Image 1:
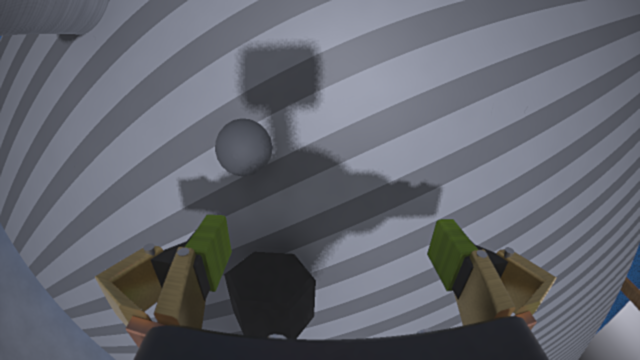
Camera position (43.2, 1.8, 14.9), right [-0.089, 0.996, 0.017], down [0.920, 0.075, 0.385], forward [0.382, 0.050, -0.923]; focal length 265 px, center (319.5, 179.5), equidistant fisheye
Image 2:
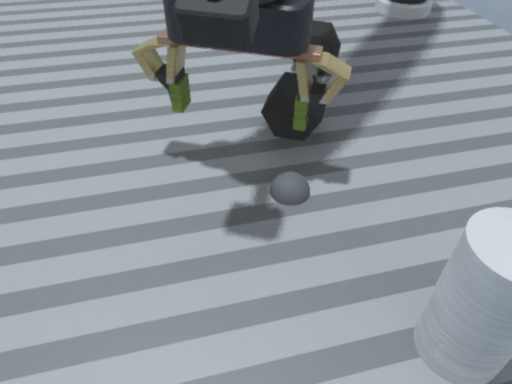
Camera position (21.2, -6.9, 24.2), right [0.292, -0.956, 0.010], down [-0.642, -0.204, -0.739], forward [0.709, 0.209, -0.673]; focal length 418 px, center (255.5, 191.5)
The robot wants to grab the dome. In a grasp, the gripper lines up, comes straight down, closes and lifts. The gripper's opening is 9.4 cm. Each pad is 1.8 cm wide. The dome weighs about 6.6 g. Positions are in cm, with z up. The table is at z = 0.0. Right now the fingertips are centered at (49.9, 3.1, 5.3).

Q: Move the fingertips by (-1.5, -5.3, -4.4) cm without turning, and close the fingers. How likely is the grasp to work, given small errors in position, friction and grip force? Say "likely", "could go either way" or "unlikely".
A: could go either way

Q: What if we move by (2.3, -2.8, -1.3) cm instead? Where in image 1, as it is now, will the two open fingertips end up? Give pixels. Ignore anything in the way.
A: (193, 249) and (362, 258)
